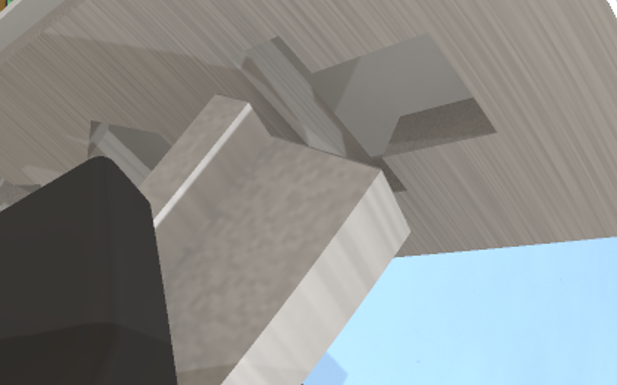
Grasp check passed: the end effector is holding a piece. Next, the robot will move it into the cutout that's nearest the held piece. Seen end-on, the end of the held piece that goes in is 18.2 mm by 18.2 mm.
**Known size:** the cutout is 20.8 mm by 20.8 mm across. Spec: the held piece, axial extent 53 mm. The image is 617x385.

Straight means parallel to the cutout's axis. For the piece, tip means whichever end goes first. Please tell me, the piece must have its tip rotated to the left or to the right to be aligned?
To the left.
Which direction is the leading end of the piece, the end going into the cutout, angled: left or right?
right
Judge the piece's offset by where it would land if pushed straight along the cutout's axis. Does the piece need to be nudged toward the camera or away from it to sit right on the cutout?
Toward it
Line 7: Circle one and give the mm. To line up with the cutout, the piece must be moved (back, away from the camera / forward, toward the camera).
Forward, toward the camera, 6.8 mm
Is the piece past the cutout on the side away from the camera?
Yes
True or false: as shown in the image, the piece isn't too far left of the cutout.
False
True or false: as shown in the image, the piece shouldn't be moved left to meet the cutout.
True
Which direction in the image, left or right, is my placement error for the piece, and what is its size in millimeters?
Left, 1.5 mm
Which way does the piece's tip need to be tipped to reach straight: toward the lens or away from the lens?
Away from the lens, by 11.8°.
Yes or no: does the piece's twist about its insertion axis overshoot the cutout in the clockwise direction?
Yes
